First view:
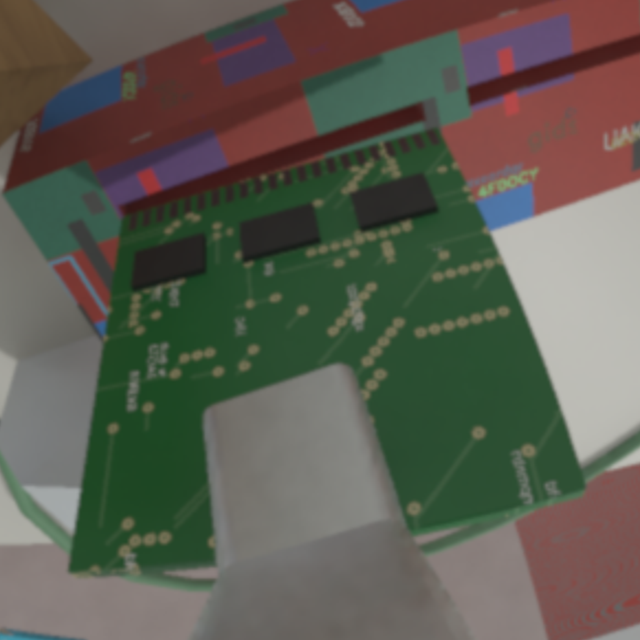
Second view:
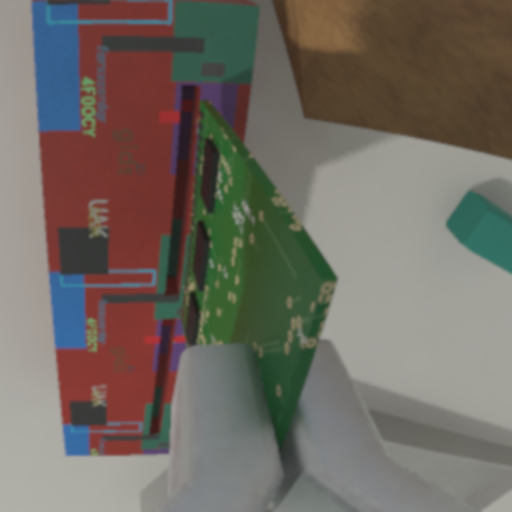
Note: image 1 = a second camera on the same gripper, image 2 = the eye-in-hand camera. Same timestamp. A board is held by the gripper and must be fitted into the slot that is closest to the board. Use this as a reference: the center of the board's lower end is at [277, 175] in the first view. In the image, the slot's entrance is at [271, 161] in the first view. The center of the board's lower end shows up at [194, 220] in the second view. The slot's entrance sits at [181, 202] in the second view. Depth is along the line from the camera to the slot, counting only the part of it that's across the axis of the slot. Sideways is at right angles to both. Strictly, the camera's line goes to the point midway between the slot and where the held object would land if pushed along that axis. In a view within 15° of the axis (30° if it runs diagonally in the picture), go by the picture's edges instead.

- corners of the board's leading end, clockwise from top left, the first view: [124, 215], [434, 126], [436, 136], [128, 223]
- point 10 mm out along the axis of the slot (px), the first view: [284, 201]
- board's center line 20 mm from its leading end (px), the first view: [292, 277]
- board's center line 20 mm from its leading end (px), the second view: [216, 282]
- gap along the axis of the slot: 6.1 mm
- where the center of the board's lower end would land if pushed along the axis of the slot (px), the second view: [189, 203]
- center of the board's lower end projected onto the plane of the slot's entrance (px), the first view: [270, 152]
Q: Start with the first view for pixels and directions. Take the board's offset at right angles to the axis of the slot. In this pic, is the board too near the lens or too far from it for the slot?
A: Too near
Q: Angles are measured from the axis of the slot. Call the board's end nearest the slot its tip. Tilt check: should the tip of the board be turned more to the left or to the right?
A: left
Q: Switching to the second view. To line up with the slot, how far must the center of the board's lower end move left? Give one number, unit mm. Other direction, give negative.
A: +1.4
